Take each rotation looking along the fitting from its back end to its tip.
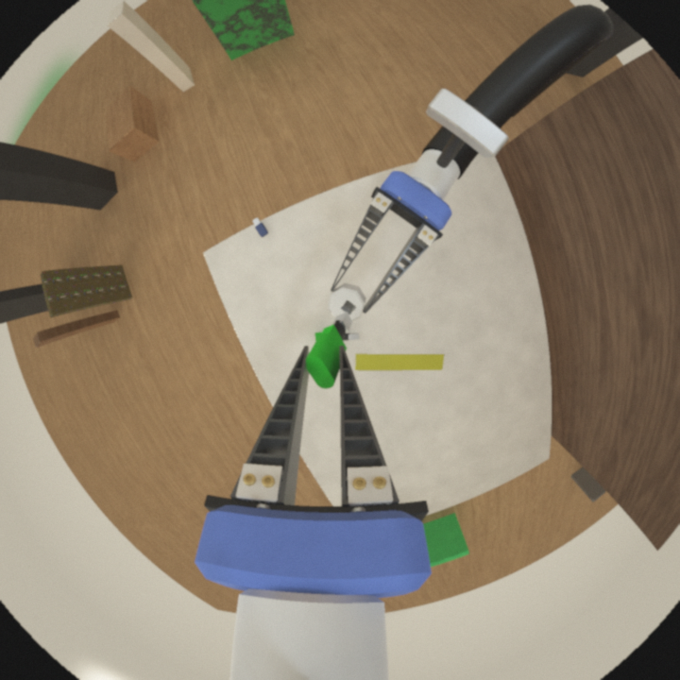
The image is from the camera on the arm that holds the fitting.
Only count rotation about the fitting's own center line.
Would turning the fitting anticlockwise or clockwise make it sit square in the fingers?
clockwise
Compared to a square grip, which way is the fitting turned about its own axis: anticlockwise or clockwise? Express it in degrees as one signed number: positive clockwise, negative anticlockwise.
-28
